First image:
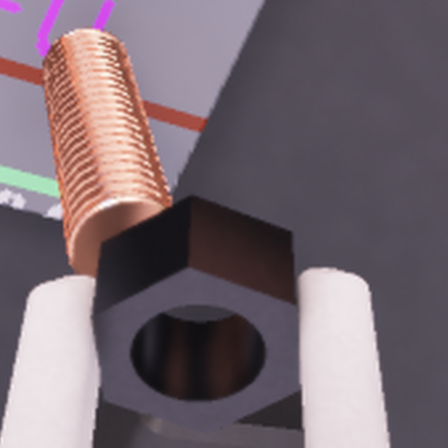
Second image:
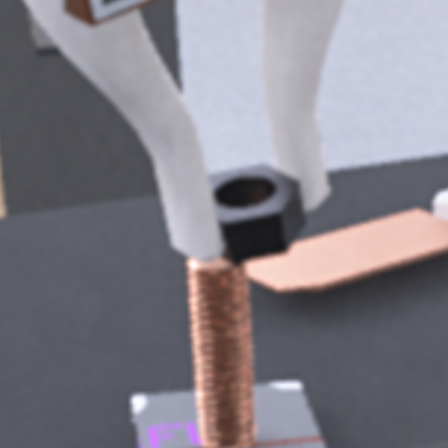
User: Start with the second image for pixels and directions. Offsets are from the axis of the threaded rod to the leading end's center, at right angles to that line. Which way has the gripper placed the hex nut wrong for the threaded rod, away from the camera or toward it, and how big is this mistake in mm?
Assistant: Away from the camera, 1.6 mm.
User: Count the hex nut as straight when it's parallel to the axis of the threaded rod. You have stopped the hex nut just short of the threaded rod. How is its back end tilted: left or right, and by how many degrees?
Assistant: Left, 7°
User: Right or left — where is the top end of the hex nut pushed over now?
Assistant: It is pushed over to the left.
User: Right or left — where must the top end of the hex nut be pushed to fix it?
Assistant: It must be pushed to the right.
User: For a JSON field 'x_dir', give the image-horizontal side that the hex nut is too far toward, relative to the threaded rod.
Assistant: right
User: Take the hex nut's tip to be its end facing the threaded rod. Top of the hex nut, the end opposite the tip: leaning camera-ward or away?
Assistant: Camera-ward
